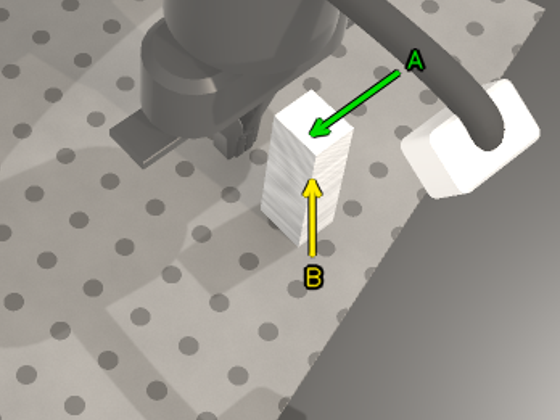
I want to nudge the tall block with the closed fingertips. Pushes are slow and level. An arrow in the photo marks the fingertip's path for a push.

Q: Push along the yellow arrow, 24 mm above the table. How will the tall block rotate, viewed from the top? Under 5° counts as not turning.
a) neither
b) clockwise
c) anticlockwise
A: c
